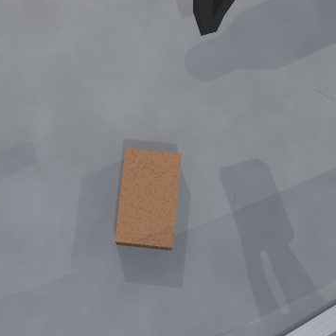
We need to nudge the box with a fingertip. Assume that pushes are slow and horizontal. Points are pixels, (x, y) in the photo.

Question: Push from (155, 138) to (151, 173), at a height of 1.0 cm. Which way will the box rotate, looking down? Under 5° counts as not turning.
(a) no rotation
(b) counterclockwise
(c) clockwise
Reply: a
